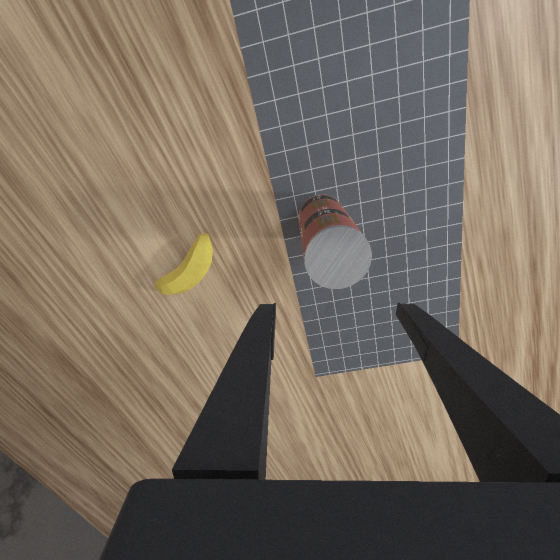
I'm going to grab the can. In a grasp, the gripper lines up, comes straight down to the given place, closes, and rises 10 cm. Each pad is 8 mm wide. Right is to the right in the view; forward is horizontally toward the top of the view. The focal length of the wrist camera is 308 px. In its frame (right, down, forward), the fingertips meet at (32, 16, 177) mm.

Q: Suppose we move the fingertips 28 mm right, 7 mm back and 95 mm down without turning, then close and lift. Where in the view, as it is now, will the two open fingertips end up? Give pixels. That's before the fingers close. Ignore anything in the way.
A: (311, 259) and (392, 258)

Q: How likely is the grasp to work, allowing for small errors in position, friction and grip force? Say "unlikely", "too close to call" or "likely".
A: unlikely

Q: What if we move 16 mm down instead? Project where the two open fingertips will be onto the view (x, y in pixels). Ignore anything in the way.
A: (276, 294) and (387, 294)

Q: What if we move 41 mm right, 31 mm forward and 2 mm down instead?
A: (352, 258) and (482, 258)

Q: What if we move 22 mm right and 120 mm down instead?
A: (303, 241) and (378, 241)

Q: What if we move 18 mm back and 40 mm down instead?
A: (277, 301) and (374, 301)

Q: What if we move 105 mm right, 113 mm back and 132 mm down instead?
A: (373, 334) and (436, 334)

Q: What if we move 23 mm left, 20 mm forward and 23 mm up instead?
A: (226, 297) and (370, 297)

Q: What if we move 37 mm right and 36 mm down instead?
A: (331, 281) and (433, 281)

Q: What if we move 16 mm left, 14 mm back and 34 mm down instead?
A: (254, 299) and (353, 299)
